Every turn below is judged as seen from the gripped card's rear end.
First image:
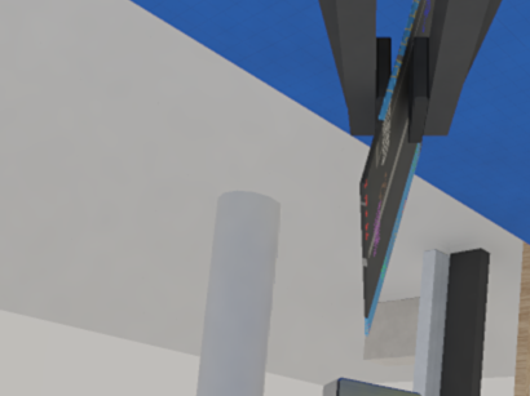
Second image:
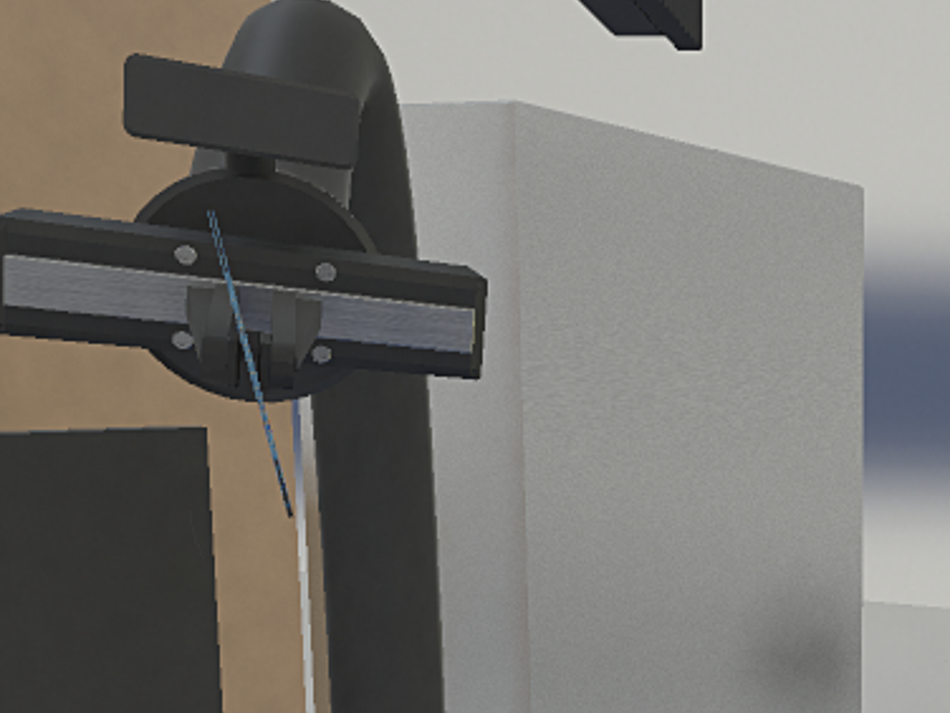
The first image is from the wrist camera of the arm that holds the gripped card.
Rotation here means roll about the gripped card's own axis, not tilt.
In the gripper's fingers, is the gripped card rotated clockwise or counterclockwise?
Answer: clockwise
